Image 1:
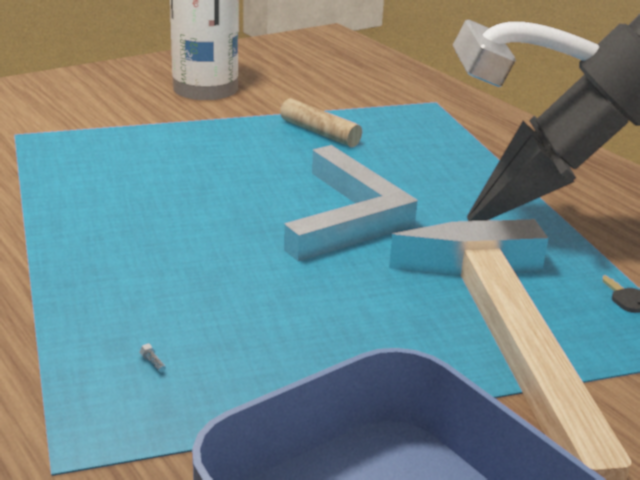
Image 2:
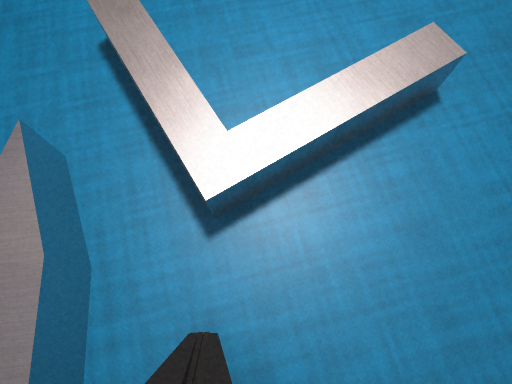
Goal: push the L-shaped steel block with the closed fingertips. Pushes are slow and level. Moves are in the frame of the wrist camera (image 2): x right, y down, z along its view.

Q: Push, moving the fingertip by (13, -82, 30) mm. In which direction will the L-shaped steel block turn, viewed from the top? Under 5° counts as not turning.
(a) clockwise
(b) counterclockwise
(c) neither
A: a

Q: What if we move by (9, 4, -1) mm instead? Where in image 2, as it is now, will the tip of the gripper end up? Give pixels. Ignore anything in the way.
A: (229, 352)
